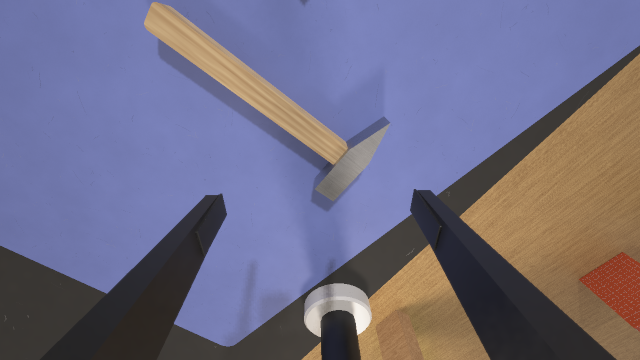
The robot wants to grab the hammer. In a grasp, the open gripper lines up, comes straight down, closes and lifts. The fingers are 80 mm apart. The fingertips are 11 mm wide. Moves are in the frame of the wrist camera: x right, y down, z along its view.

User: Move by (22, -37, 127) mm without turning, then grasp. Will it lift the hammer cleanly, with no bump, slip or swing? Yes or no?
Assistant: Yes

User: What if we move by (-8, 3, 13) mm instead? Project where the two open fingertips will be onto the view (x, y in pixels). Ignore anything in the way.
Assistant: (218, 207) and (385, 203)

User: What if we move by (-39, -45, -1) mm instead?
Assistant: (131, 98) and (320, 94)
